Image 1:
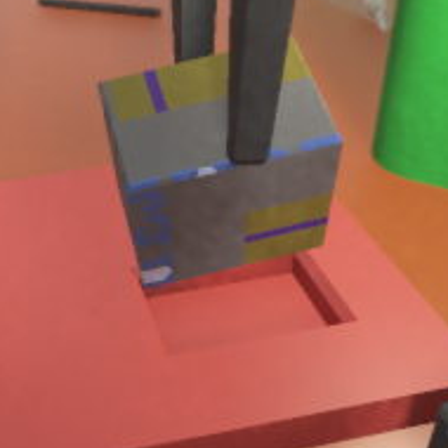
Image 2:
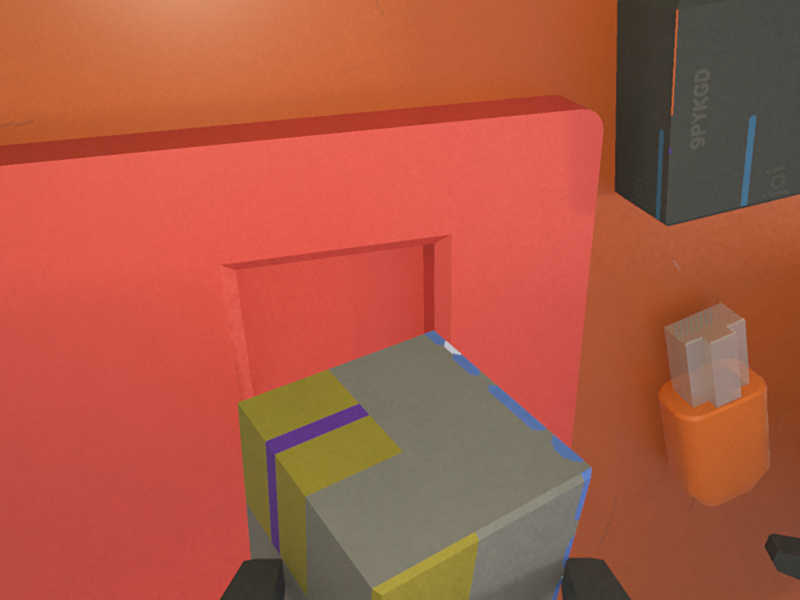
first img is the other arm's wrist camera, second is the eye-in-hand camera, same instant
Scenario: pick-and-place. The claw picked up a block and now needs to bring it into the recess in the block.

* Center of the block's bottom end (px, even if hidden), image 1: (216, 218)
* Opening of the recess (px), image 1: (235, 293)
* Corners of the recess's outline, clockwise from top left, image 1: (137, 271), (294, 245), (345, 316), (167, 349)
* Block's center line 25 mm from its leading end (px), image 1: (214, 125)
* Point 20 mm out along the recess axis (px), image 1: (239, 211)
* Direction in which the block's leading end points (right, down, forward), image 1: [0.11, 0.45, 0.88]
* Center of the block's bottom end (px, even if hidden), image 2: (338, 467)
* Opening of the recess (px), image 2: (348, 375)
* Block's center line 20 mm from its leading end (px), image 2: (426, 577)
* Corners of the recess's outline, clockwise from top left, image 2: (236, 276), (438, 248), (438, 455), (267, 490)
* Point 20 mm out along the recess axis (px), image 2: (379, 459)
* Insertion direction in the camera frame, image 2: [-0.26, -0.45, 0.85]
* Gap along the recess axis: 1.63 cm
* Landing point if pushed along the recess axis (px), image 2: (318, 398)
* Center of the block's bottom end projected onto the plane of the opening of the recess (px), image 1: (215, 283)
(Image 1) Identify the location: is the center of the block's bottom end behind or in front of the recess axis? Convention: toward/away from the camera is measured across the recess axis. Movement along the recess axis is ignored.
Behind
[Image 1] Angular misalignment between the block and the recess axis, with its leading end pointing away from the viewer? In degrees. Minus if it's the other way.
21
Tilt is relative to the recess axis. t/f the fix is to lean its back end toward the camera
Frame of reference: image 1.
false
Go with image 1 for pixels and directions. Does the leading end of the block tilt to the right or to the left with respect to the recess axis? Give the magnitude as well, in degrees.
Right, 1°
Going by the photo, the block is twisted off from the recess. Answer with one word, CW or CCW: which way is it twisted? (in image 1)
CW
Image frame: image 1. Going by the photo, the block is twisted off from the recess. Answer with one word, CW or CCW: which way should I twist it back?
CCW
